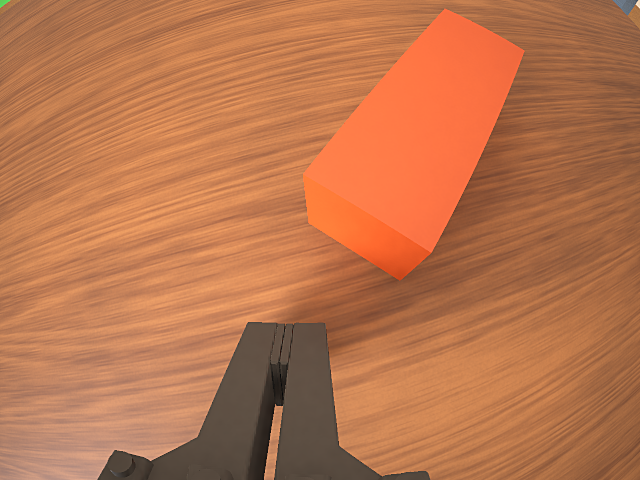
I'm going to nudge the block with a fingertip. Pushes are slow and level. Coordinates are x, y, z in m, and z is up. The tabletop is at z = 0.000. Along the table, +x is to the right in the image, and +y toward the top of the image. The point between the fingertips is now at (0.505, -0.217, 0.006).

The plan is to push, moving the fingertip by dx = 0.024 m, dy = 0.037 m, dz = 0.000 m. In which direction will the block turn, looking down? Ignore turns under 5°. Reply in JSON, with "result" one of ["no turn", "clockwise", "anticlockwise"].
{"result": "no turn"}

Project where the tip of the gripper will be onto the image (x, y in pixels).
(369, 217)

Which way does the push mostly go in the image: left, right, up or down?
up

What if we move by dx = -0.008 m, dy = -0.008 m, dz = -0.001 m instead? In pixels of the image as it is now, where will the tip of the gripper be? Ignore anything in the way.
(258, 372)
